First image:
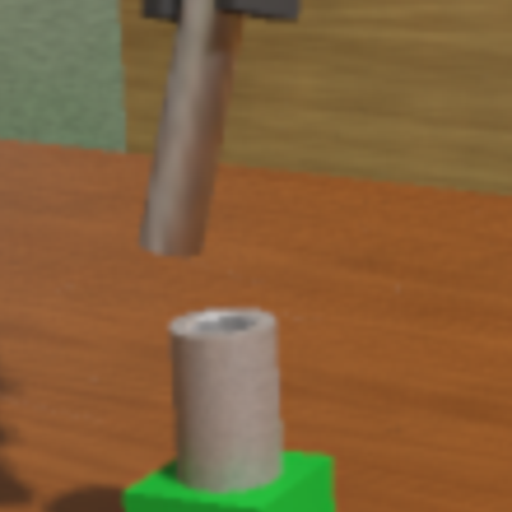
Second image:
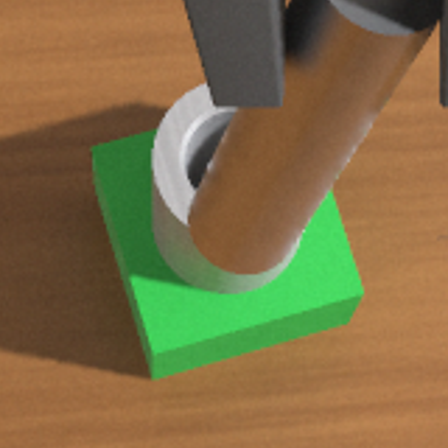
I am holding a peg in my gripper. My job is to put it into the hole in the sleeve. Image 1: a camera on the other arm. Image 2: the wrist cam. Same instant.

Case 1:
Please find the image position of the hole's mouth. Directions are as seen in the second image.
[238, 159]
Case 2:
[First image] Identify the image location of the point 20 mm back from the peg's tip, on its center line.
[193, 120]
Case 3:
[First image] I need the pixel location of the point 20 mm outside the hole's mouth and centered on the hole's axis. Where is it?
[216, 197]
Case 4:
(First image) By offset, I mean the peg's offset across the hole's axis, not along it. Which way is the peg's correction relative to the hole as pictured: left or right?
Right
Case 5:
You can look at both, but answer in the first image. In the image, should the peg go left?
No
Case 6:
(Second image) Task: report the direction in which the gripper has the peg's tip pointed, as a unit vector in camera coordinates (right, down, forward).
[-0.26, 0.31, 0.92]
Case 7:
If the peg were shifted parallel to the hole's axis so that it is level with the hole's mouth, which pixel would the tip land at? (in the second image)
[235, 258]
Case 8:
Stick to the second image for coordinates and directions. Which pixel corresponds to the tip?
[242, 223]
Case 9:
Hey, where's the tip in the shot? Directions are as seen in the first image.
[170, 247]
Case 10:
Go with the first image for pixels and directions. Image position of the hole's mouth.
[222, 322]
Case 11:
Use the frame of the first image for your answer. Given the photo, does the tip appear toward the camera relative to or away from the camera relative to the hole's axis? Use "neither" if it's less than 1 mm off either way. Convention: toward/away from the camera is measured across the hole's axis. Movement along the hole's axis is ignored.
toward
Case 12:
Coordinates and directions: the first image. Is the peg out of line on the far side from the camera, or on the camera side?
On the camera side, 6.4 mm.
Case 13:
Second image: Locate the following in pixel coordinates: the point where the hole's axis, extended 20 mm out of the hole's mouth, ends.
[248, 97]
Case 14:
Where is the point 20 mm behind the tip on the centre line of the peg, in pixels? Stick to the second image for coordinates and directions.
[295, 128]
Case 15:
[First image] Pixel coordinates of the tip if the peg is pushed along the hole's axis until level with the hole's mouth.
[174, 337]
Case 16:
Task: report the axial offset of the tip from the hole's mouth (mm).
14.1
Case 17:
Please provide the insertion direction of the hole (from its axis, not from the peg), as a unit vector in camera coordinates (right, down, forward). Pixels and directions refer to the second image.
[-0.10, 0.17, 0.98]
